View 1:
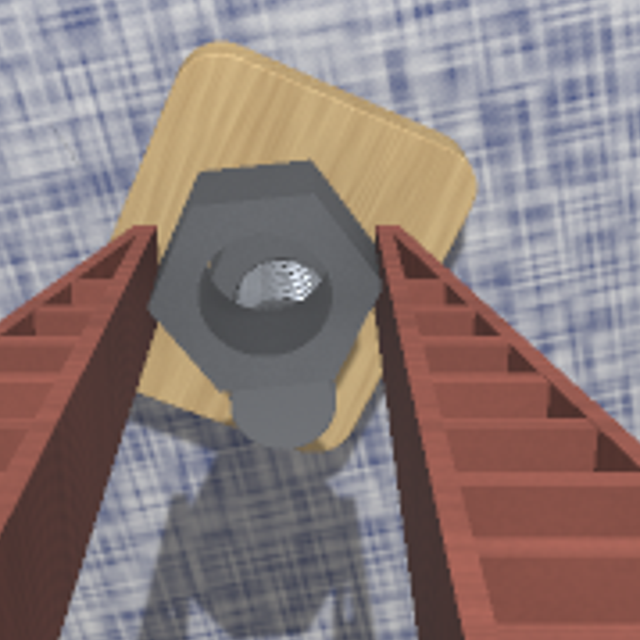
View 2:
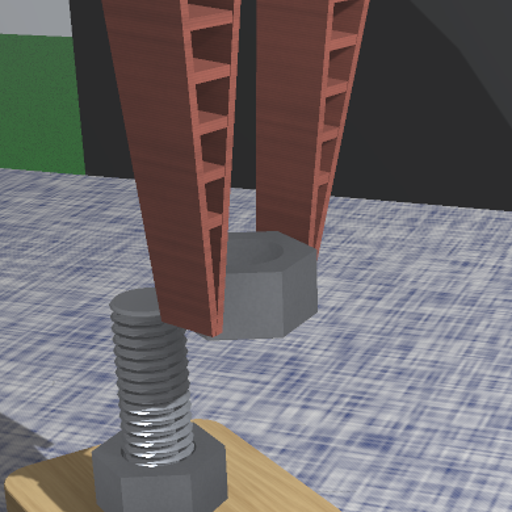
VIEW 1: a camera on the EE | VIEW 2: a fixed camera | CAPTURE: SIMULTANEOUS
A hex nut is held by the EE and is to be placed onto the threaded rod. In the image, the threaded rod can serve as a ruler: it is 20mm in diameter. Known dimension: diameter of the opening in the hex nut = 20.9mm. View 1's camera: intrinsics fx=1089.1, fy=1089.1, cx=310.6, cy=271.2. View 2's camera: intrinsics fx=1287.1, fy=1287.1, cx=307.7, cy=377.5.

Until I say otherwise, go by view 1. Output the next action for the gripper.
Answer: Shift the hex nut 3 mm right and 30 mm to the far side. Then push it straight on.
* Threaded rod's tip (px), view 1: [283, 406]
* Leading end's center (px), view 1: [266, 254]
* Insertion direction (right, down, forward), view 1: [-0.03, -0.40, 0.92]
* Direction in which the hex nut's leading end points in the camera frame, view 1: [-0.03, -0.40, 0.92]
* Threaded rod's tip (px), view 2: [146, 299]
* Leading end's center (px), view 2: [244, 315]
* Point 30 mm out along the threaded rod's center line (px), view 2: [138, 188]
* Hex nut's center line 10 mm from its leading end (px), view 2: [243, 278]
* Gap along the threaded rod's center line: 0 mm
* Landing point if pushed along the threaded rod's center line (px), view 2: [244, 316]
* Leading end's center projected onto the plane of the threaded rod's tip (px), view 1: [266, 254]
